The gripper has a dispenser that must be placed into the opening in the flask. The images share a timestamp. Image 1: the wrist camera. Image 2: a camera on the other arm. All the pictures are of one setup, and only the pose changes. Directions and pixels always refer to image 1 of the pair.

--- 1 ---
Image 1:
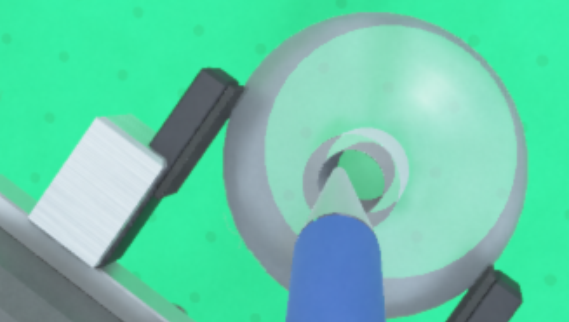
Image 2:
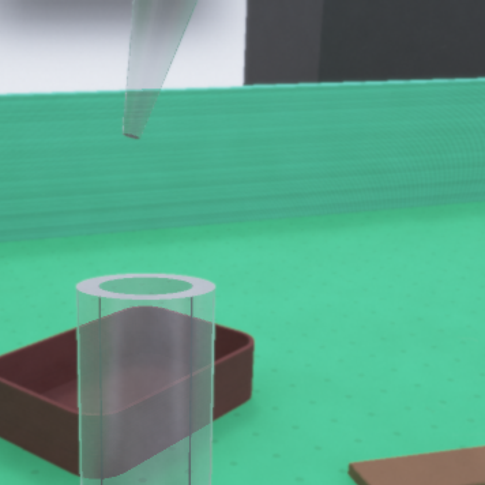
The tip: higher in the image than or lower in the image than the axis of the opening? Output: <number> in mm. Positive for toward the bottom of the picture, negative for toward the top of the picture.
-2.9
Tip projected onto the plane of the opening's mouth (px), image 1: [351, 165]

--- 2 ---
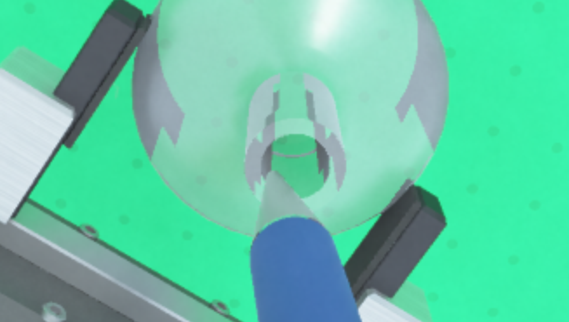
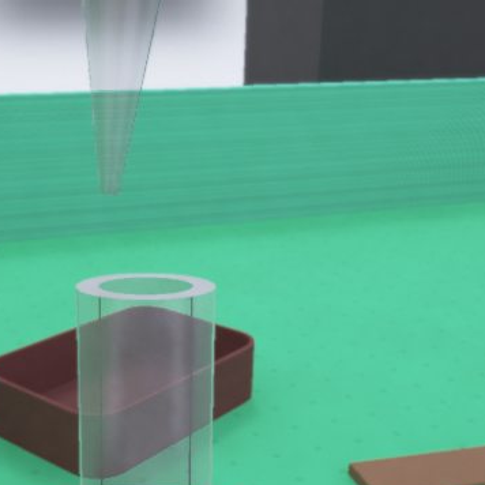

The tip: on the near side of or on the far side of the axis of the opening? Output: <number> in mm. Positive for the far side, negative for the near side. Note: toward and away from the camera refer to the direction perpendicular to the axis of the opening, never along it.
-2.3
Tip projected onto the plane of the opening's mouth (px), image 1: [273, 153]
